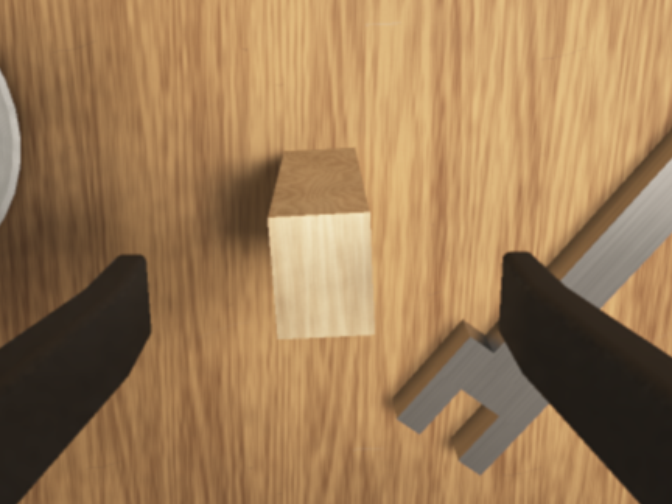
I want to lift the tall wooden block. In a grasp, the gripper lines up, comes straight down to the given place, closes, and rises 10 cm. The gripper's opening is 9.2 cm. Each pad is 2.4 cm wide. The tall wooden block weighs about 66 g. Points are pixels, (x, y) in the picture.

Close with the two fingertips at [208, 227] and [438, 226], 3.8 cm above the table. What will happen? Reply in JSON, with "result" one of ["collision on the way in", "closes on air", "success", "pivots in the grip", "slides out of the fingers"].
{"result": "success"}
